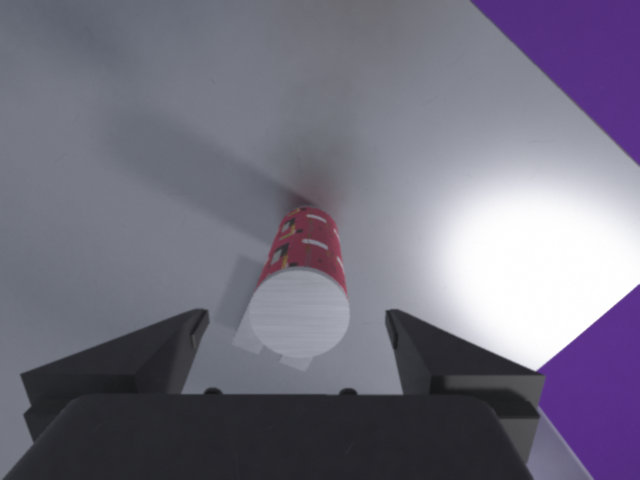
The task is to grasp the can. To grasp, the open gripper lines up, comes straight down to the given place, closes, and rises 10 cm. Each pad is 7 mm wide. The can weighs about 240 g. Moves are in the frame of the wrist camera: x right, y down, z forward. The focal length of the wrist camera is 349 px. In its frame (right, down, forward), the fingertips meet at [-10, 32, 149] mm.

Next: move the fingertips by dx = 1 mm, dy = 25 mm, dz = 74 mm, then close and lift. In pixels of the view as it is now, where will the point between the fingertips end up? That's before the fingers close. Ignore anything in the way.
[305, 330]

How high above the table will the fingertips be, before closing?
103 mm

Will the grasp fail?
Yes

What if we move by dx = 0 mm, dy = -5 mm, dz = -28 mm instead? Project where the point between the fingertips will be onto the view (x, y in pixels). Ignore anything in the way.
[291, 320]

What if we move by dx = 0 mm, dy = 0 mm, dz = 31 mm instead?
[301, 303]

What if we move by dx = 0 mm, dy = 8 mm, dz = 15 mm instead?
[299, 326]

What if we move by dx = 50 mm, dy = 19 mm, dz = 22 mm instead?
[402, 345]
